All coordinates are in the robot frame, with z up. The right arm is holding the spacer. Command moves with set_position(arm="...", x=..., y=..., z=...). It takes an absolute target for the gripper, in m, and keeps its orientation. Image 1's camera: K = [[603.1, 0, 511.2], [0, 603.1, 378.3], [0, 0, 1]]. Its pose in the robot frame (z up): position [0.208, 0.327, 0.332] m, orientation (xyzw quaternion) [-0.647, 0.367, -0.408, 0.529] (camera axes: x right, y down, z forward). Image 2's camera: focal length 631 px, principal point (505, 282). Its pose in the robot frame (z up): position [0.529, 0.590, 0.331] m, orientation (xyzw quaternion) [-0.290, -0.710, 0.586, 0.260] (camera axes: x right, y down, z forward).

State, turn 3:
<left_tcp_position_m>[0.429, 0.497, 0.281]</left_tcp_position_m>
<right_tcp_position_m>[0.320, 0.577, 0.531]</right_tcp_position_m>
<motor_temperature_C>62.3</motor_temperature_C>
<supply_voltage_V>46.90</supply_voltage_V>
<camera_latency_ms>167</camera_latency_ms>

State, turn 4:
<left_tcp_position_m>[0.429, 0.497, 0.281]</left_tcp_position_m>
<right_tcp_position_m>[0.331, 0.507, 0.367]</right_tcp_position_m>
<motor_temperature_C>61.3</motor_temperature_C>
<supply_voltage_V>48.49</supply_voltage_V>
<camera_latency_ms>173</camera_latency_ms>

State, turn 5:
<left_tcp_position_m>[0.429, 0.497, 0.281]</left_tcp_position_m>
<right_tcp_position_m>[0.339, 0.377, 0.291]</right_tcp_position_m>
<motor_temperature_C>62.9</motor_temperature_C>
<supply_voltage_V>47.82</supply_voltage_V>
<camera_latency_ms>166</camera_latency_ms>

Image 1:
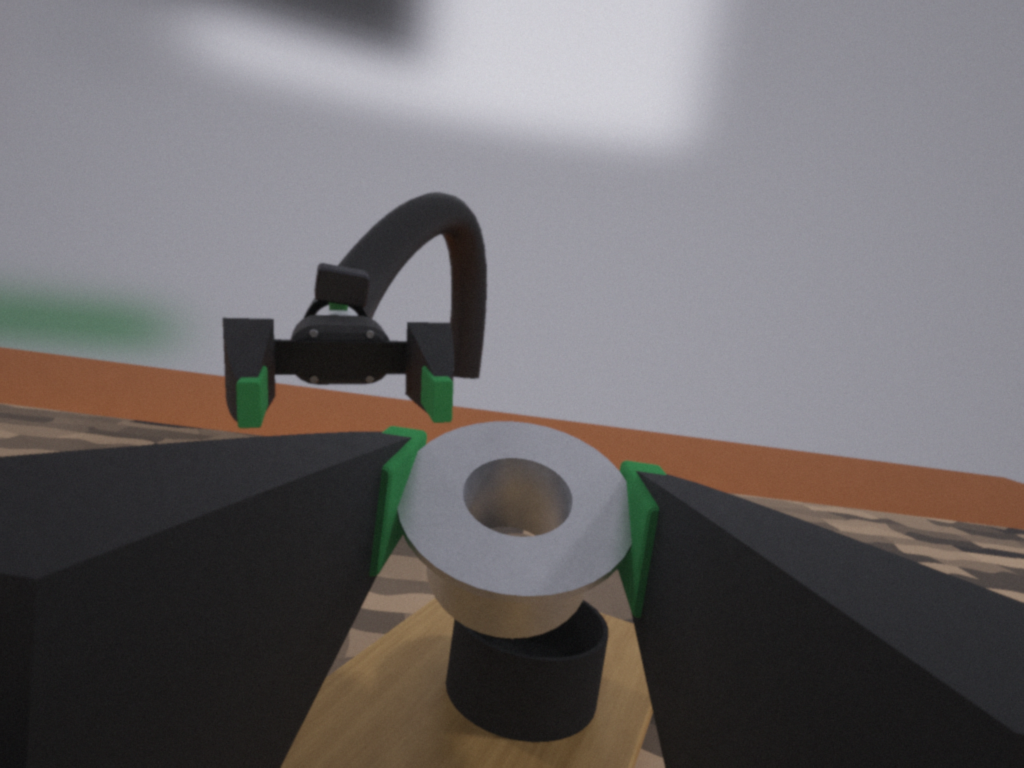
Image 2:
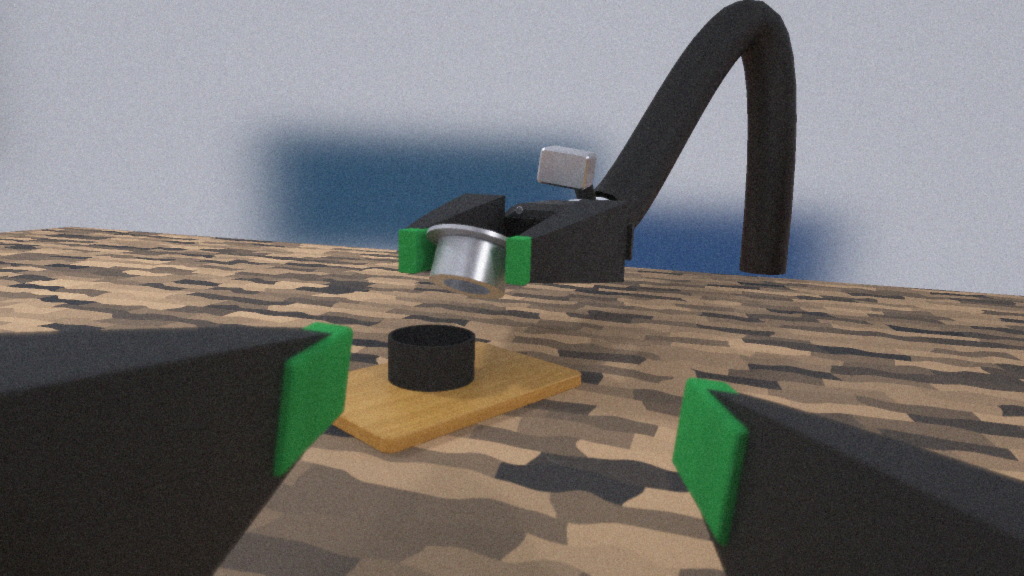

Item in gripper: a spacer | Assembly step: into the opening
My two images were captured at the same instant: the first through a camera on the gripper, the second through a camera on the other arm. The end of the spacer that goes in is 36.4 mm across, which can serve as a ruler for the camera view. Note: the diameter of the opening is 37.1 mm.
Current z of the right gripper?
0.291 m
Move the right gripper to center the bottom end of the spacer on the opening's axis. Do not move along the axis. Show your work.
Now at [0.339, 0.377, 0.291]
Move by [0.020, -0.001, 0.000]
x: 0.339 + 0.020 = 0.359
y: 0.377 - 0.001 = 0.376
z: 0.291 + 0.000 = 0.291
Answer: set_position(arm="right", x=0.359, y=0.376, z=0.291)
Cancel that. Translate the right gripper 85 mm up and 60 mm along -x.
set_position(arm="right", x=0.279, y=0.377, z=0.376)
